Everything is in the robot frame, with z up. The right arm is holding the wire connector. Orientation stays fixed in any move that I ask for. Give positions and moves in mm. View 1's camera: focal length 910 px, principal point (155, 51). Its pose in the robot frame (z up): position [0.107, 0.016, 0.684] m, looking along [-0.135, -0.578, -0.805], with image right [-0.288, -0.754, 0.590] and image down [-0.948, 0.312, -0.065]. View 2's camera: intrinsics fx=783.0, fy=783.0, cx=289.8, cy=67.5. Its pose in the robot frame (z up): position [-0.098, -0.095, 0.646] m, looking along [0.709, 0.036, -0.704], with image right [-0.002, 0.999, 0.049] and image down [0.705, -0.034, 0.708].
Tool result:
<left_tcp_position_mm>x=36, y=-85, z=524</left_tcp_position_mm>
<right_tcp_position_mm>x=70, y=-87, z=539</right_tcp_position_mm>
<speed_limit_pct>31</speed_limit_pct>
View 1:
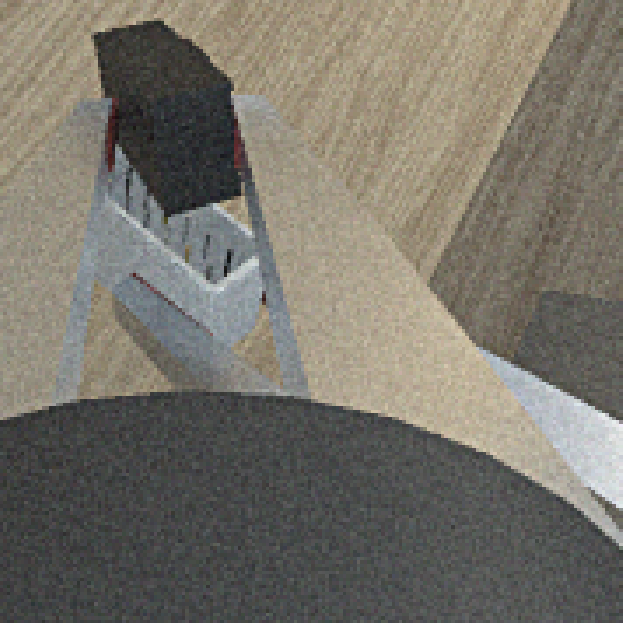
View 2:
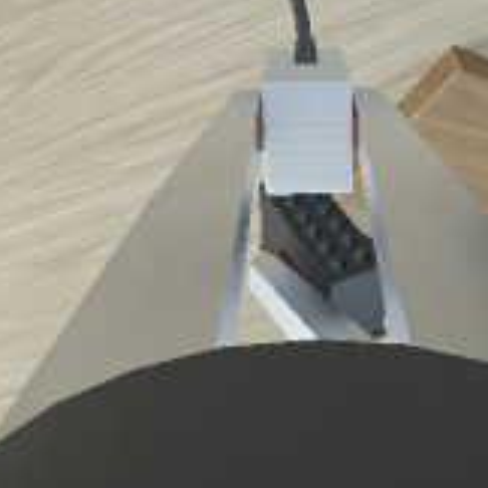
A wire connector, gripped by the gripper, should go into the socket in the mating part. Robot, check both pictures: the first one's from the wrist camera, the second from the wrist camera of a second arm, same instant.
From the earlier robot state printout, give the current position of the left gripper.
x=36, y=-85, z=524
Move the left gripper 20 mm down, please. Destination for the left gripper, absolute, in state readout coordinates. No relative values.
x=36, y=-85, z=504
